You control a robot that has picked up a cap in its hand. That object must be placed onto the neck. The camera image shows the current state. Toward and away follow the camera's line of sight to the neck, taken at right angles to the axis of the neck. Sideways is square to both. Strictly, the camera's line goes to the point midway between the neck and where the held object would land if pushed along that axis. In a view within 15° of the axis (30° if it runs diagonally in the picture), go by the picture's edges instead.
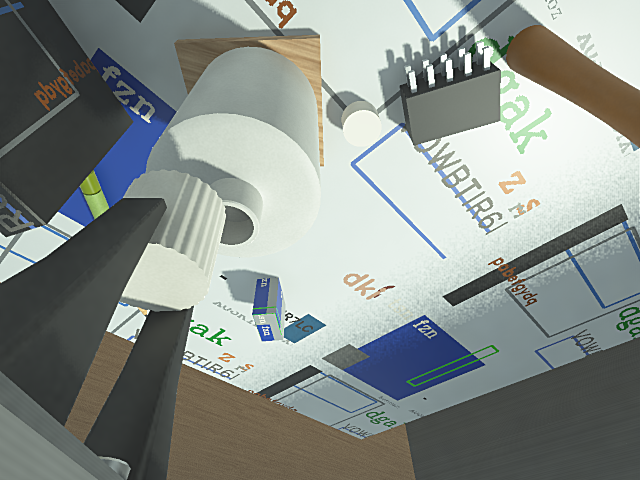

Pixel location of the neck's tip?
(228, 226)

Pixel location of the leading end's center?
(177, 208)

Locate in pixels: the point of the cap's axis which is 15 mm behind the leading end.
(162, 248)

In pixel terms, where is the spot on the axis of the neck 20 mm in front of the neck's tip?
(215, 273)

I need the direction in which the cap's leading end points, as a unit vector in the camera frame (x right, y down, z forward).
[-0.03, -0.71, 0.70]

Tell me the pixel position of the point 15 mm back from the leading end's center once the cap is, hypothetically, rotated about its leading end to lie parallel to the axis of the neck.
(161, 245)

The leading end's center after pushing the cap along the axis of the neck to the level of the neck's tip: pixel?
(182, 198)

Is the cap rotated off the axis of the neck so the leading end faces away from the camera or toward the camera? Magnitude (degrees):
toward, 4°

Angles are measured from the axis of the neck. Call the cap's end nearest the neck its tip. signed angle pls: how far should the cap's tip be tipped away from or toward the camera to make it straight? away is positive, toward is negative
+4°

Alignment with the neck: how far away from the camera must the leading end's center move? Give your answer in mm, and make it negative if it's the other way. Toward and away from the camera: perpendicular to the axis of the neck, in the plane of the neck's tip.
4.6

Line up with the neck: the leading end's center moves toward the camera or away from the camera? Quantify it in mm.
away, 4.6 mm

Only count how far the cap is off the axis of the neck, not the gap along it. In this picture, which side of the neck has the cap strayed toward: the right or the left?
It has strayed toward the left.

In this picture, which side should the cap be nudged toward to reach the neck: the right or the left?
It should be nudged toward the right.

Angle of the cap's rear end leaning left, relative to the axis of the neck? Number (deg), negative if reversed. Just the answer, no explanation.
-2

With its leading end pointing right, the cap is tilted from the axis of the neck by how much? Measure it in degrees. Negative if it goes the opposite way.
-2

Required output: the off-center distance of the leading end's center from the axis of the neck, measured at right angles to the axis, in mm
15.4 mm
